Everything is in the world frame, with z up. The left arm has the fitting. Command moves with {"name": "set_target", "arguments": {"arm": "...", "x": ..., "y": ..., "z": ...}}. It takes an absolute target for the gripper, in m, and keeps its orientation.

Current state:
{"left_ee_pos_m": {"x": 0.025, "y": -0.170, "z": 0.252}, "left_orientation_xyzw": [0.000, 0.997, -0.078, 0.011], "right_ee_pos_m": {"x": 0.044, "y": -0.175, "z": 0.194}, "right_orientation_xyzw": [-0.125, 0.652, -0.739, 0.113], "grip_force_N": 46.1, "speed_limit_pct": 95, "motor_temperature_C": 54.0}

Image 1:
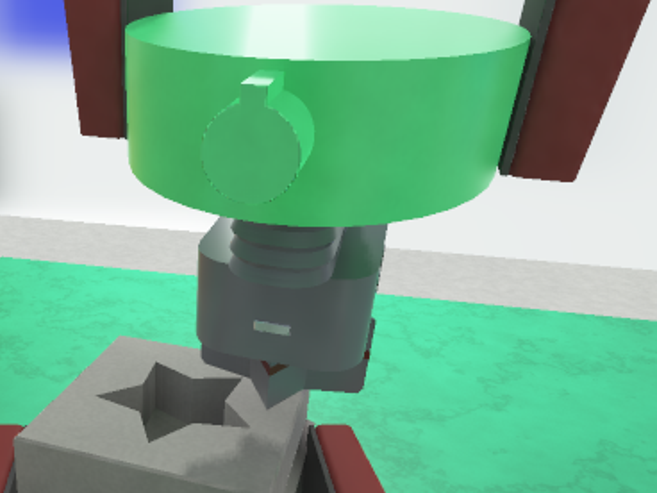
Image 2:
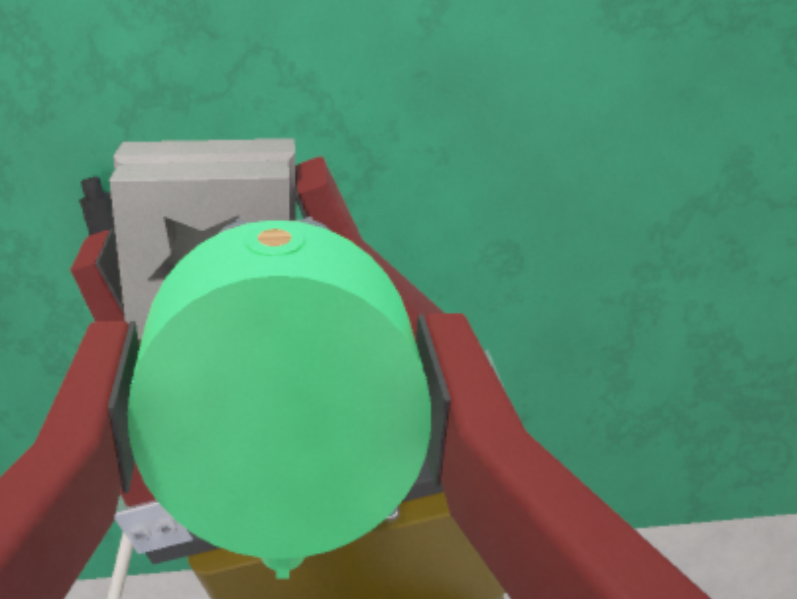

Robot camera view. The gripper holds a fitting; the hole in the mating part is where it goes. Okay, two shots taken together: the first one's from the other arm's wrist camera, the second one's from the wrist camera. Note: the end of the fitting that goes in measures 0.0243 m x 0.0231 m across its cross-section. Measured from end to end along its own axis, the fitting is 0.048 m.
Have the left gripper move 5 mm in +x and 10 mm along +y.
{"name": "set_target", "arguments": {"arm": "left", "x": 0.030, "y": -0.160, "z": 0.252}}
